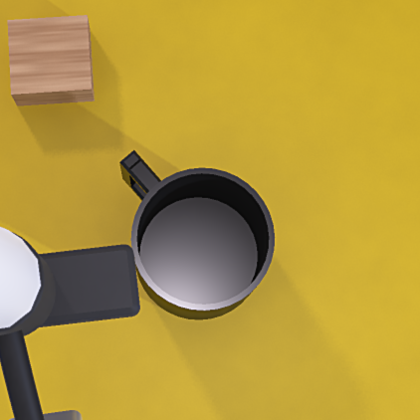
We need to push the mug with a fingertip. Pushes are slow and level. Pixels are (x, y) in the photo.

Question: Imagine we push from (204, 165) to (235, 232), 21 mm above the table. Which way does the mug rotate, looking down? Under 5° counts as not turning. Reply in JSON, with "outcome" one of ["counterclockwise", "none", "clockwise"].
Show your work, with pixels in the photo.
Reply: In the photo, it goes mostly down.
The center of mass is at (194, 242).
The push's line passes right of the center of mass.
Pushing down, right of the center of mass, turns it clockwise.
Answer: {"outcome": "clockwise"}
